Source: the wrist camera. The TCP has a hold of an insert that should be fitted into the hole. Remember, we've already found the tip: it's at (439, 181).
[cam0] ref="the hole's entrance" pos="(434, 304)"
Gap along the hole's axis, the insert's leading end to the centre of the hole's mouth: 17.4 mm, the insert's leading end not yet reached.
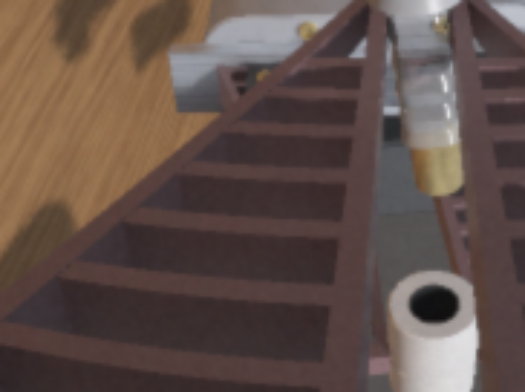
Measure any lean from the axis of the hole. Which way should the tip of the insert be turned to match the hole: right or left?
Left
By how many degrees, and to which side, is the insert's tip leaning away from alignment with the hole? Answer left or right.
7 degrees, right
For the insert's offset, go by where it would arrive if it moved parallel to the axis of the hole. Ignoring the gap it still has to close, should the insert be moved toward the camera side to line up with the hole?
Yes
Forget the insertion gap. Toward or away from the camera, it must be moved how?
Toward the camera
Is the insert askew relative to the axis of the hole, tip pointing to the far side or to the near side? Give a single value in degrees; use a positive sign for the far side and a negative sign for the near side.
-7
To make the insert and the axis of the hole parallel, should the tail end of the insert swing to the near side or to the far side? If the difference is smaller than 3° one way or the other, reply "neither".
near side
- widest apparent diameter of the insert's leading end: 50 px
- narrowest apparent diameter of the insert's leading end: 30 px
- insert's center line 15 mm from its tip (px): (429, 98)
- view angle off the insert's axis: 52°
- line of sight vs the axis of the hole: 36°
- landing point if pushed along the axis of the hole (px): (437, 253)
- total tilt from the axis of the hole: 10°
